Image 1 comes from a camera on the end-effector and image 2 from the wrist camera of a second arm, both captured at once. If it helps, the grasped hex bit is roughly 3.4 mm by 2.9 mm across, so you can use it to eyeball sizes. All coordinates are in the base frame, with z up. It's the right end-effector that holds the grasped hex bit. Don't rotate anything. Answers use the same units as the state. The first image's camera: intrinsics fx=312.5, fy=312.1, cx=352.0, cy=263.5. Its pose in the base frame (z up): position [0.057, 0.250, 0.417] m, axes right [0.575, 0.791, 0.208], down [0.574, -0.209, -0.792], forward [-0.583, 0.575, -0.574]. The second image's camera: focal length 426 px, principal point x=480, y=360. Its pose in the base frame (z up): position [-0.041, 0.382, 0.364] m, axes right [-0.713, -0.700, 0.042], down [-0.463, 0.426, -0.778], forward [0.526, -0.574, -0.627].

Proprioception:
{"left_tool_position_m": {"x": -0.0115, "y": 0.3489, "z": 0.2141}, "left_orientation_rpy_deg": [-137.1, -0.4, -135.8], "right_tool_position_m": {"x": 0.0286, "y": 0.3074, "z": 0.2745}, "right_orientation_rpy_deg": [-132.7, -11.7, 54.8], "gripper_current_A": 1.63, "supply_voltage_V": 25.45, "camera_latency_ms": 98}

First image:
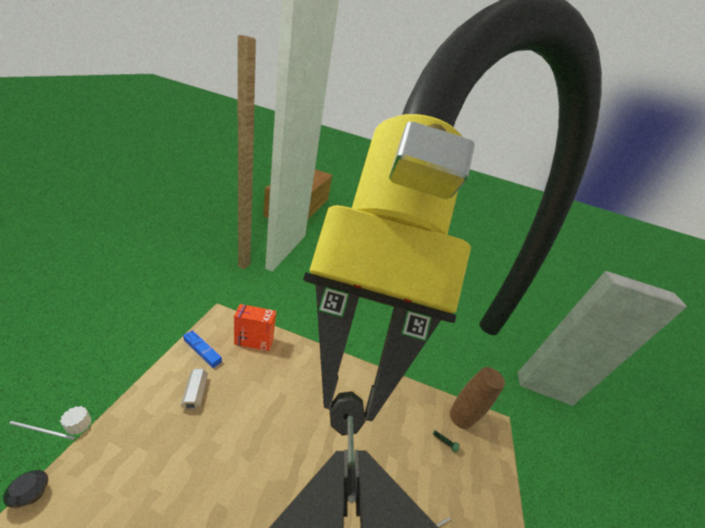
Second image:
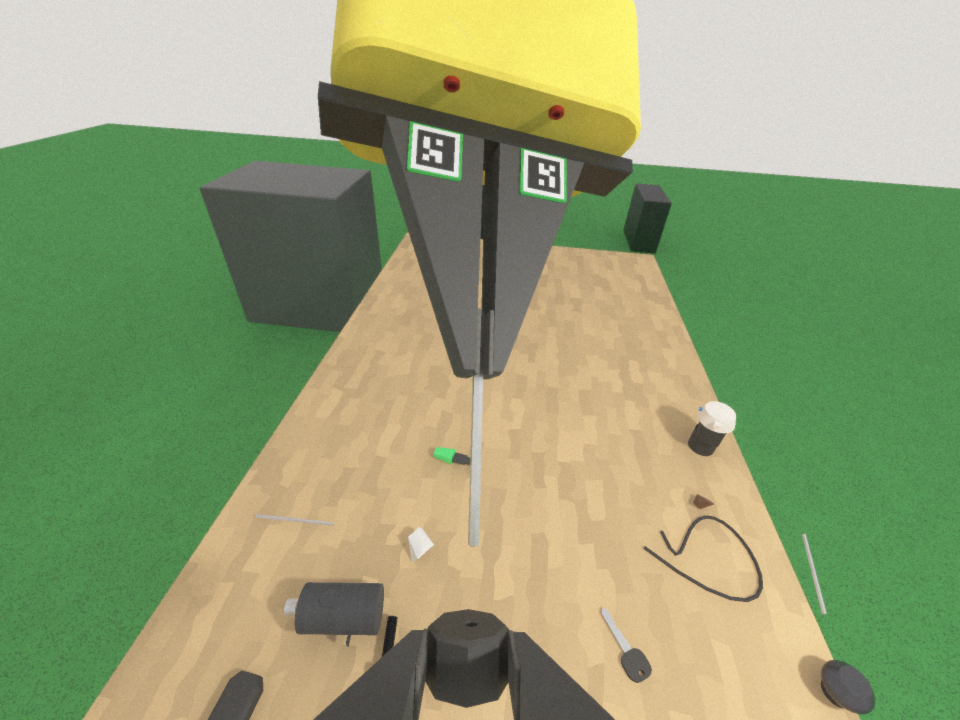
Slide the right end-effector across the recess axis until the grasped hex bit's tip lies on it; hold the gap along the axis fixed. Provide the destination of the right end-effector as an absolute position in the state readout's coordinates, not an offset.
{"x": 0.0325, "y": 0.3032, "z": 0.2679}
